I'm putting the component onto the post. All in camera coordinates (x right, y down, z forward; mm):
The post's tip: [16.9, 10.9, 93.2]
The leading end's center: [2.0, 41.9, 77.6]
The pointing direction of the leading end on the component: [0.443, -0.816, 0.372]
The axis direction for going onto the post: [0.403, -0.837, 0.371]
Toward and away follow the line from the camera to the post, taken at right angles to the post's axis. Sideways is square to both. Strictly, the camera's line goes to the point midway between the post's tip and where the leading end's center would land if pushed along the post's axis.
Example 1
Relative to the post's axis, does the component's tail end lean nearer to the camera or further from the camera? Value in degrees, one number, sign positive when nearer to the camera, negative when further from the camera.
1

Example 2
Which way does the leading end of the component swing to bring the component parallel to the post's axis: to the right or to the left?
left

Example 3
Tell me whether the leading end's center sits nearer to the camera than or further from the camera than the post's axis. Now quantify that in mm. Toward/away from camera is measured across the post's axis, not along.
1.7 mm nearer

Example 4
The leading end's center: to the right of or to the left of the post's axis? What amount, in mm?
0.4 mm right
